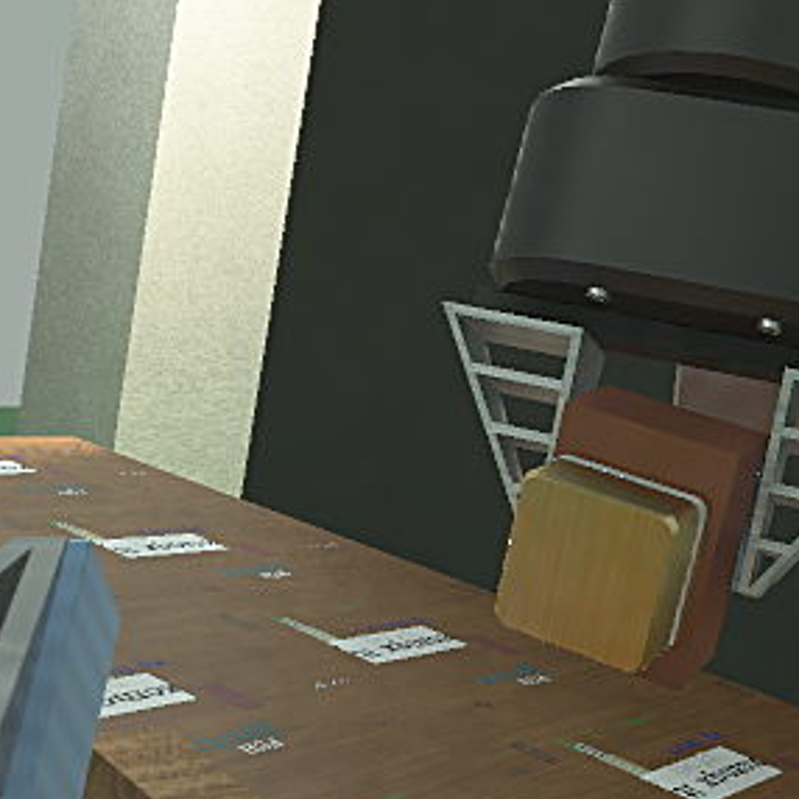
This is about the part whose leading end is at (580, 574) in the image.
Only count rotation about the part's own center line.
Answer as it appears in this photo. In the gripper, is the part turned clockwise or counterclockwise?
Clockwise
